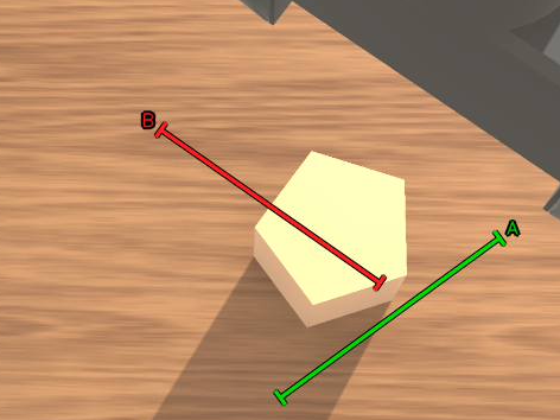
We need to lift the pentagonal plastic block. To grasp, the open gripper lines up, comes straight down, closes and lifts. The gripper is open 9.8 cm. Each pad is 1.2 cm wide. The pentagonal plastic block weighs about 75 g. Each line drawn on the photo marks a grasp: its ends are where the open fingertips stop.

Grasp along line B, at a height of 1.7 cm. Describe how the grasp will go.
A finger hits the pentagonal plastic block on the way in.
